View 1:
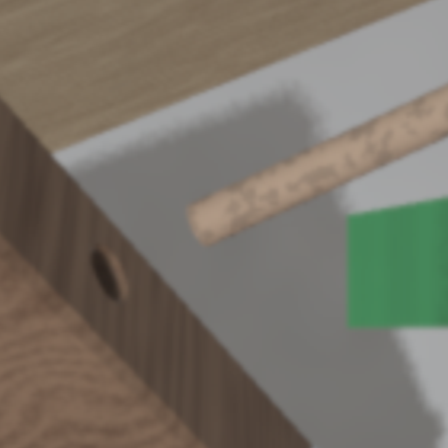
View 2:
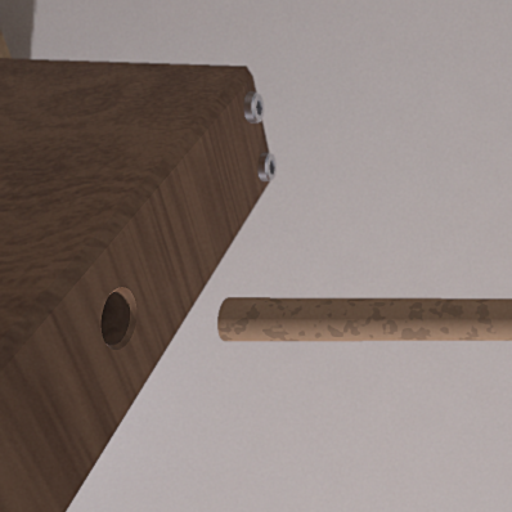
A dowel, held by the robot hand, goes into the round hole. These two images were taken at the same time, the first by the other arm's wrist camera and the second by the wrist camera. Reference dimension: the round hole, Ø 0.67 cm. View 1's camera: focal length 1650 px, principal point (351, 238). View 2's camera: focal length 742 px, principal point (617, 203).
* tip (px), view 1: (199, 225)
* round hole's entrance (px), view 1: (109, 273)
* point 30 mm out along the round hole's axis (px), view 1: (328, 172)
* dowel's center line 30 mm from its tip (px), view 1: (426, 120)
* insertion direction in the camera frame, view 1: [-0.88, 0.39, 0.28]
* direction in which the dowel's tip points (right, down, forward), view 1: [-0.88, 0.39, 0.28]
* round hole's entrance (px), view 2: (119, 318)
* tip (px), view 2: (226, 319)
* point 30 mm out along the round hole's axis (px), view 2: (368, 318)
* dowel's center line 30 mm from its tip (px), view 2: (470, 319)
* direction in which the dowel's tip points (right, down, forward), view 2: [-1.00, -0.02, -0.09]
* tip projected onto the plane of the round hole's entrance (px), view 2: (116, 319)
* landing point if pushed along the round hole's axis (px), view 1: (106, 267)
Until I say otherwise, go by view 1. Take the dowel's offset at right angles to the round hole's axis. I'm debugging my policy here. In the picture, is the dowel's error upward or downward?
Upward
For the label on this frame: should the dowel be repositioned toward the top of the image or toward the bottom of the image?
Bottom
